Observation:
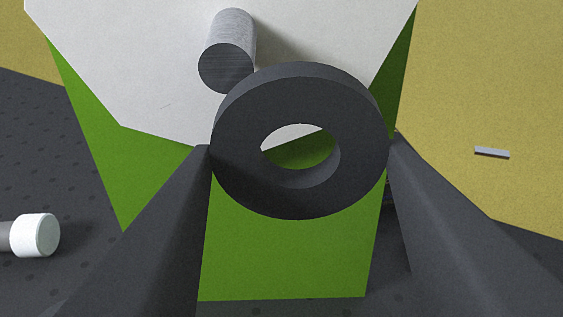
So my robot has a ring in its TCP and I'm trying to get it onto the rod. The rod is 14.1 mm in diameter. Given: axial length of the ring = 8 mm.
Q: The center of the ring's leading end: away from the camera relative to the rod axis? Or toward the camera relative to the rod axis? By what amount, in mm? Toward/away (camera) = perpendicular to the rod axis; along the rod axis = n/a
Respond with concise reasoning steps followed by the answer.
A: Leading end at x=297, y=139, rod at x=226, y=69
Gap along the axis ≈ 4.2 mm
Pushed straight on, it lands at x=296, y=130
Its miss has a component of 57.8 px away from the camera
Scale that way ≈ 3.27 px/mm
Offset = 57.8 / 3.27 = 17.7 mm
Answer: Away, 17.7 mm
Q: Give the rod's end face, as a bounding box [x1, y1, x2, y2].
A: [198, 42, 253, 94]
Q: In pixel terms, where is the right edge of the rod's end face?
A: x=253, y=71
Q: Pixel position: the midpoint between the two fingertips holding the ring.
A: x=298, y=149
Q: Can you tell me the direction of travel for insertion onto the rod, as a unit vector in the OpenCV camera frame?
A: [-0.01, -0.62, 0.78]
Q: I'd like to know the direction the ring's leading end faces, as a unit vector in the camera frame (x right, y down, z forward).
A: [-0.01, -0.62, 0.78]
